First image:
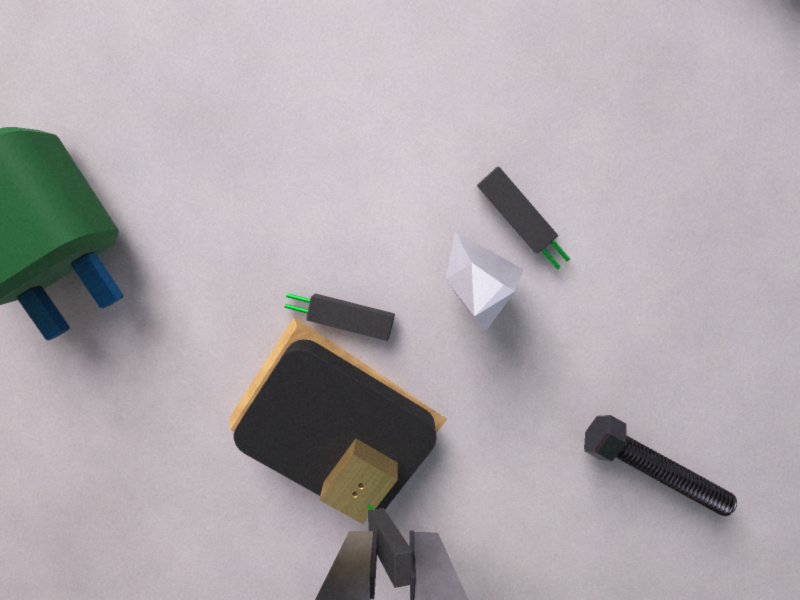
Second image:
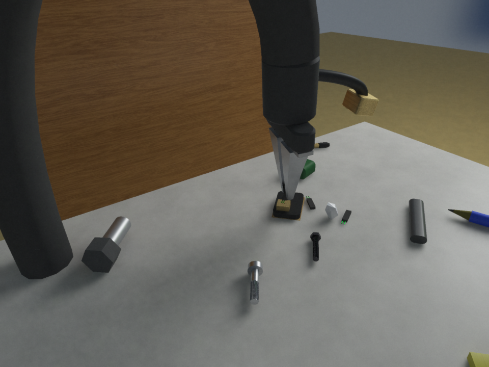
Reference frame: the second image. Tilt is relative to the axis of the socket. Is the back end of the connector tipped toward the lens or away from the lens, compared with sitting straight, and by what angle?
Toward the lens, 10°
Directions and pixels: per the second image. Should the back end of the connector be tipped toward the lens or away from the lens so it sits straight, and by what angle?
Away from the lens, 10°
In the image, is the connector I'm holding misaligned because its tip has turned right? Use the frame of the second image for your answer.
No
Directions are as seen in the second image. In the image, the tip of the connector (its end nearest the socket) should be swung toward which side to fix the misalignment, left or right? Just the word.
right
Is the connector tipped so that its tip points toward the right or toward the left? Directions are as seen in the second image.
Its tip points toward the left.
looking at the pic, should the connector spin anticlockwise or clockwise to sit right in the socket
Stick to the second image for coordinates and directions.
clockwise
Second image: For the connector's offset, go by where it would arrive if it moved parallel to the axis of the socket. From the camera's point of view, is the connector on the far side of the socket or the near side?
The near side
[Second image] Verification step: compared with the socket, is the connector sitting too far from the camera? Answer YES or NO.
NO
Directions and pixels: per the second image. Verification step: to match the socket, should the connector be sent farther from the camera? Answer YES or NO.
YES
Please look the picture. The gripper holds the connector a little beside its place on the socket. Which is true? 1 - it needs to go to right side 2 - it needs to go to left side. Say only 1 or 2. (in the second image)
1
